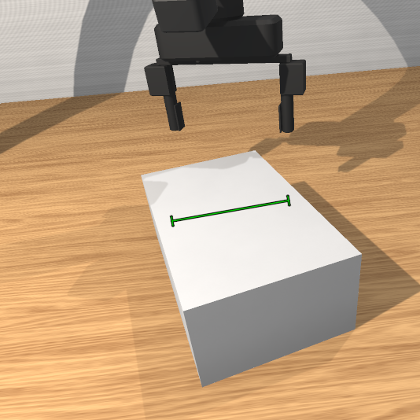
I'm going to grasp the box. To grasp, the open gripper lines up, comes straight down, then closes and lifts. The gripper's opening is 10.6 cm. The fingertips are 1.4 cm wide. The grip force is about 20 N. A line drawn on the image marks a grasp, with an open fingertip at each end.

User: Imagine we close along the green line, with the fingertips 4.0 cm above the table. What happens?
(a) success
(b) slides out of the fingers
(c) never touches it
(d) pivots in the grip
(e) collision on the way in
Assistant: e
